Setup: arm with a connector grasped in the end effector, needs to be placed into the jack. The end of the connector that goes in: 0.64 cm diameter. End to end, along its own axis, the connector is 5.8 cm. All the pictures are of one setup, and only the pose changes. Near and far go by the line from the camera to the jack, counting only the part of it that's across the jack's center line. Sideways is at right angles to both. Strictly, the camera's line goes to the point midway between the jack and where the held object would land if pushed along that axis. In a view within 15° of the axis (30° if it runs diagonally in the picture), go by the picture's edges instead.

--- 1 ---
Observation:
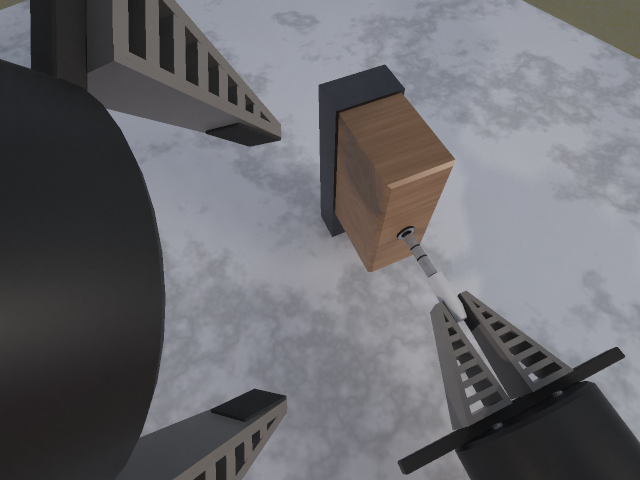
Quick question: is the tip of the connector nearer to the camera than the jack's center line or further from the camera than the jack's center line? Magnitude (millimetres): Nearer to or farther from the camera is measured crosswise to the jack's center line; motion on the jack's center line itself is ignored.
0.0 mm
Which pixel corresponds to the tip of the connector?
[407, 235]

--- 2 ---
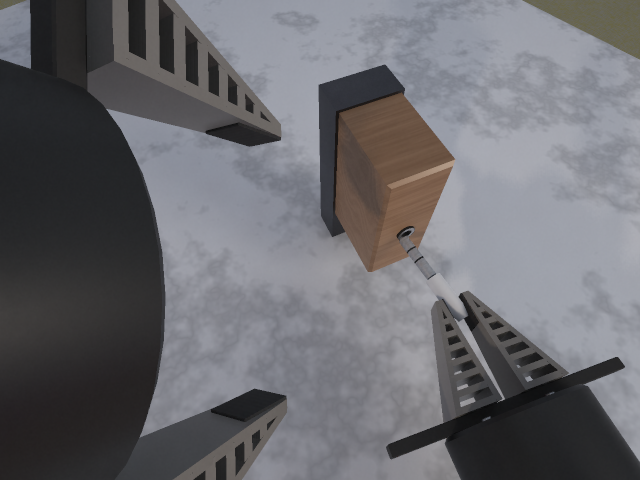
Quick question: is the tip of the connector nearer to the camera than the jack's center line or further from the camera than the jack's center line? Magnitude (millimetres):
0.7 mm further
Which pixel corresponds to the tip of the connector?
[402, 237]

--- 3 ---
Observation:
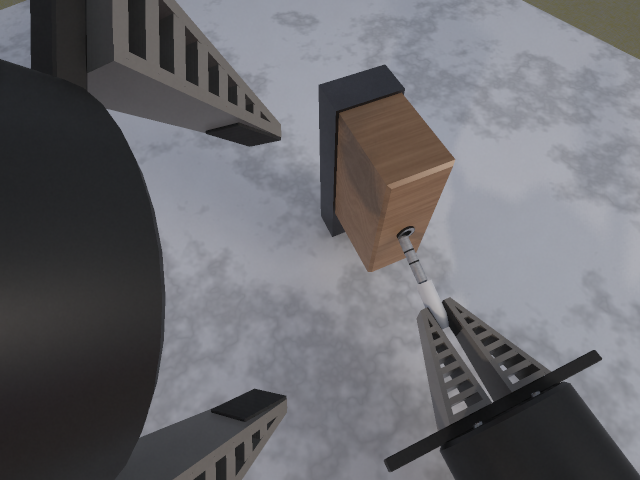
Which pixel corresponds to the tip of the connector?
[402, 236]

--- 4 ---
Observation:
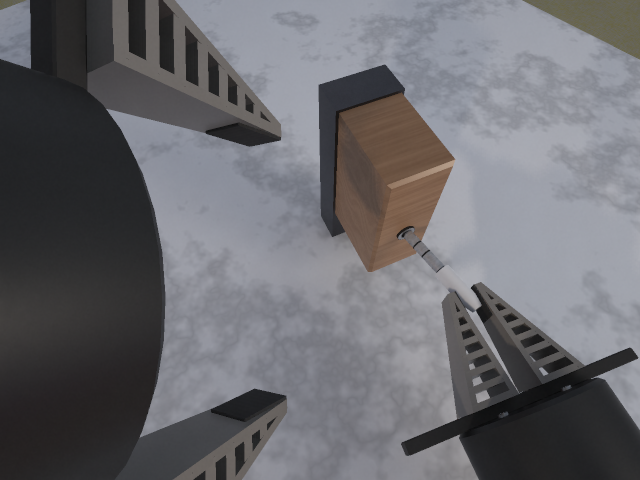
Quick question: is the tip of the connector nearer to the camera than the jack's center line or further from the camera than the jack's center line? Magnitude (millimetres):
1.3 mm nearer
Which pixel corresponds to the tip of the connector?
[406, 233]

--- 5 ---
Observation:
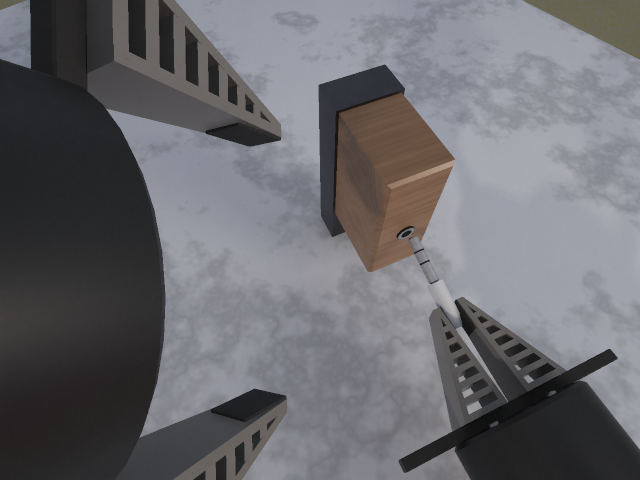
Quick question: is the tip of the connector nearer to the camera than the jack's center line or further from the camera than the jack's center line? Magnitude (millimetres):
0.9 mm further
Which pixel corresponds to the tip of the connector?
[412, 237]

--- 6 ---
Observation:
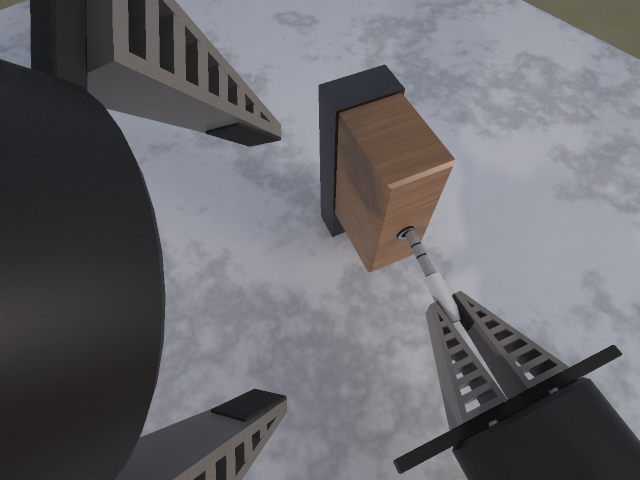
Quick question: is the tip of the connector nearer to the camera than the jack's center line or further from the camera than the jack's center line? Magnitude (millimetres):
0.6 mm nearer
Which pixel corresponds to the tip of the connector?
[409, 232]

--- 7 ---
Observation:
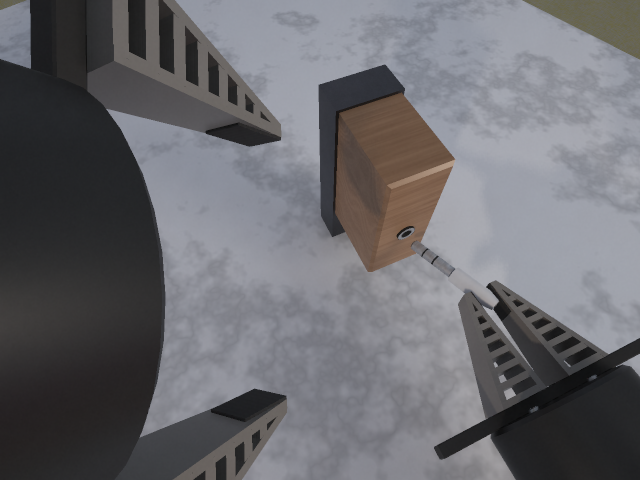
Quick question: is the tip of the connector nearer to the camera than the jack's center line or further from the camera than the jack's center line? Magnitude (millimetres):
7.0 mm further
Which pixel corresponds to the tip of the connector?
[413, 243]
